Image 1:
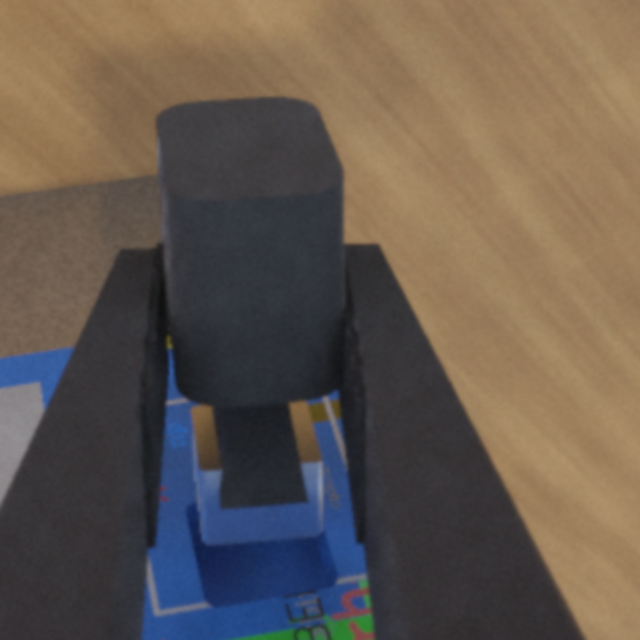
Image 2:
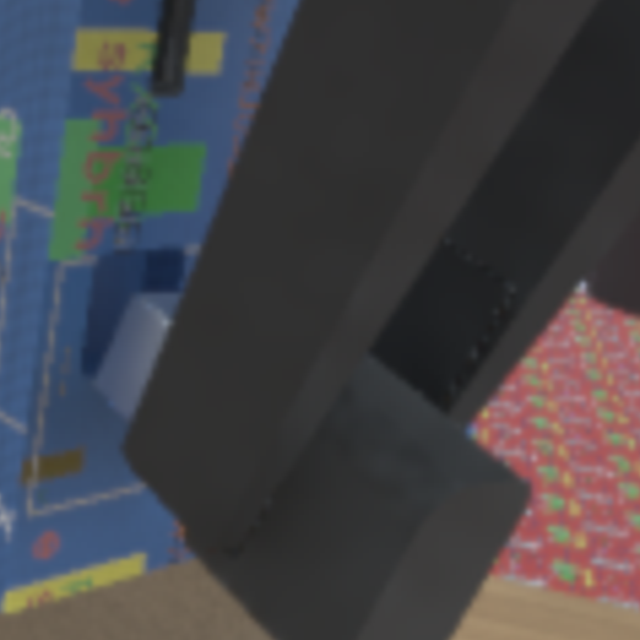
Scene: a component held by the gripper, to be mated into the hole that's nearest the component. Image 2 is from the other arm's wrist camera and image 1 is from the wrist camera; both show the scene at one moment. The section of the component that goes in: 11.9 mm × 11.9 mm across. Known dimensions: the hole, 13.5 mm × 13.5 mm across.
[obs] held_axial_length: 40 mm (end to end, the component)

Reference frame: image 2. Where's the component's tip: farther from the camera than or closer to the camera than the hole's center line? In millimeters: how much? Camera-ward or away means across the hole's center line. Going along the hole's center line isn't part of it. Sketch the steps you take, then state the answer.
Image 2: tip at (153, 337), hole at (134, 310)
Image 1: tip at (256, 507), hole at (260, 543)
Let g be the gap along the axis, d the offset away from image 2's camera, and s the offset downward in image 2
s ≈ 1.8 mm
In image 2 it looks 2.9 mm out along the axis: 0.74 g + 0.67 d - 0.01 s = 2.9
In image 1 it looks -0.3 mm across the axis (right is positive): -0.98 d + 0.21 s = -0.3
Solving: g = 3.3 mm, d = 0.7 mm
Answer: Farther, 0.7 mm
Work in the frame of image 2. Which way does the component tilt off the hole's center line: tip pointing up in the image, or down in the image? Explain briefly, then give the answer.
Tip at (153, 337)
30 mm back along its center line: (351, 521)
If it were straight, that would be at (384, 444)
The difference has a component of 84.0 px down in the image
At about 11.16 px/mm, that's 84.0 / 11.16 = 7.5 mm
Its tail end leans asin(7.5 / 30) = 14° that way, so its tip points up in the image
Answer: Up
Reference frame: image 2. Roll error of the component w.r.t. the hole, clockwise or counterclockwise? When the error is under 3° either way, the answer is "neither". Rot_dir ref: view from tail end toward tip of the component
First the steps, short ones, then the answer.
Across its tip, its midline runs from (133, 382) to (173, 291)
Matched to the hole, that would run from (136, 381) to (169, 292)
So it's rolled about 5° clockwise
Answer: Clockwise
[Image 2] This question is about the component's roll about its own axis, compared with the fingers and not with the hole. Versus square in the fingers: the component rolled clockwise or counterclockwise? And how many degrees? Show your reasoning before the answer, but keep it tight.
Across its tip, its midline runs from (133, 382) to (173, 291)
Square in the fingers, that would run from (129, 382) to (177, 292)
So it's rolled about 6° counterclockwise
Answer: Counterclockwise, 6°
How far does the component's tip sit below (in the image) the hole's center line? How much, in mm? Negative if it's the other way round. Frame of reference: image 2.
+1.8
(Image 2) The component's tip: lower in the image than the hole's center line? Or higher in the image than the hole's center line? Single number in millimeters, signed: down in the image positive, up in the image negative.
+1.8
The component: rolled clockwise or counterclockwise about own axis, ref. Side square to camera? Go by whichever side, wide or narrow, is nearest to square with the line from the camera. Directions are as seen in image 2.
Counterclockwise
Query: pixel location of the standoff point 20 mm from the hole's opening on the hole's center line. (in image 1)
(257, 407)
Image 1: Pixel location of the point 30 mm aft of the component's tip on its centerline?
(248, 241)
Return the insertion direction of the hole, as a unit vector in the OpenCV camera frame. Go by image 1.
[0.03, 0.79, 0.61]
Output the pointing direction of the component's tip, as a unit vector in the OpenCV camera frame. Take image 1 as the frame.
[0.03, 0.92, 0.39]
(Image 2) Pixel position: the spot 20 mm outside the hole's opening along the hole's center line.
(275, 374)
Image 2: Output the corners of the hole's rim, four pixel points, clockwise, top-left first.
(95, 254), (188, 245), (170, 362), (78, 378)
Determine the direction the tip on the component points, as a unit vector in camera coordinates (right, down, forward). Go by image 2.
[-0.53, -0.49, 0.69]
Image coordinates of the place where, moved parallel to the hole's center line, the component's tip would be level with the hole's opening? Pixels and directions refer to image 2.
(131, 327)
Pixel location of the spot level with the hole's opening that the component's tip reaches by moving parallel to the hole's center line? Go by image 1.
(257, 529)
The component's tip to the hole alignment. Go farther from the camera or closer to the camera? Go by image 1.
Closer
